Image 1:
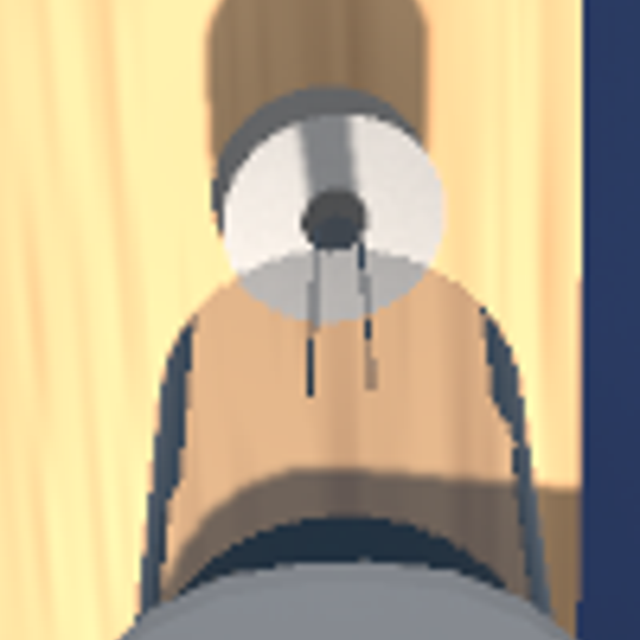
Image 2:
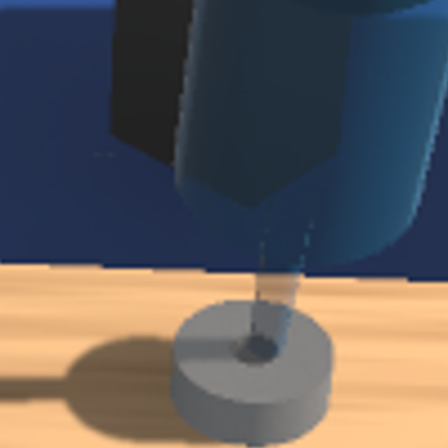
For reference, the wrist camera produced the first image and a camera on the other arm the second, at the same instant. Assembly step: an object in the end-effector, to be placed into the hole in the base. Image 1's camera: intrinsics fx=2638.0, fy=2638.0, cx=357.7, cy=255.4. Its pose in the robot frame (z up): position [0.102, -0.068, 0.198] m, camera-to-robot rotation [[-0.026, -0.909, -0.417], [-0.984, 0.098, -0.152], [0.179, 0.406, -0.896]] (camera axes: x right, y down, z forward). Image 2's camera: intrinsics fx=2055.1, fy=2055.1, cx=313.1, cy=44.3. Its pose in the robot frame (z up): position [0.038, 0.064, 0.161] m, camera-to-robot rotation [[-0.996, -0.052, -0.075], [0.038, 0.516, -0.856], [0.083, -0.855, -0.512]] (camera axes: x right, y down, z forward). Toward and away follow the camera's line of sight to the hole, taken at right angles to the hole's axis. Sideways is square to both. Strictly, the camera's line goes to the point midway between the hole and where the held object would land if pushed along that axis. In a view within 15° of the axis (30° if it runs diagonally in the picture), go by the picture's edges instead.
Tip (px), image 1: (338, 237)
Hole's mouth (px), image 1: (334, 220)
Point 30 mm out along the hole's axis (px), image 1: (419, 415)
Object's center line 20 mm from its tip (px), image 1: (340, 379)
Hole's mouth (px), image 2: (254, 349)
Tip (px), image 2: (265, 345)
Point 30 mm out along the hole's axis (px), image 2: (276, 95)
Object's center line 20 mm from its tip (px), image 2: (292, 203)
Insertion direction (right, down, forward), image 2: [-0.08, 0.85, 0.51]
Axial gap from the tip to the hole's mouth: 0.5 mm
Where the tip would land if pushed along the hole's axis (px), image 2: (265, 348)
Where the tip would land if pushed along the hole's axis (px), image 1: (337, 234)
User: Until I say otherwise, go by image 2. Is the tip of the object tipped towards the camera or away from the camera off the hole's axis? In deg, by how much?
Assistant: 9° away
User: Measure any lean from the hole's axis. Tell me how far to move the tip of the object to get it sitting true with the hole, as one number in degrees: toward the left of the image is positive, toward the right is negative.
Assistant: -3°
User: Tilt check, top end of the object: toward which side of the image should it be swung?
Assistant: Left
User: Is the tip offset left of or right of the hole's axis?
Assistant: Right
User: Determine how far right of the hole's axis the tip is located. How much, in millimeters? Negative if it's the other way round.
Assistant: +1.1
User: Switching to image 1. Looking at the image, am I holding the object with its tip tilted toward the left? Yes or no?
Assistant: No
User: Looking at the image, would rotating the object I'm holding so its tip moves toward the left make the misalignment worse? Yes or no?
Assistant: No
